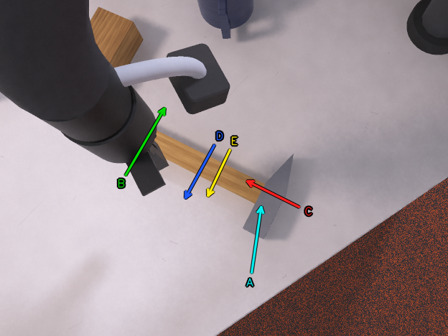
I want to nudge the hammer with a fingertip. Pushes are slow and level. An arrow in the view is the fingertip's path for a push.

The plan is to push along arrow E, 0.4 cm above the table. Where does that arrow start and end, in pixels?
From (229, 149) to (208, 195)

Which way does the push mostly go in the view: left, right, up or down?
down

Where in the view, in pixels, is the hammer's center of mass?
(261, 197)

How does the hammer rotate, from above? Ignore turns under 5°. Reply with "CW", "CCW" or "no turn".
CCW
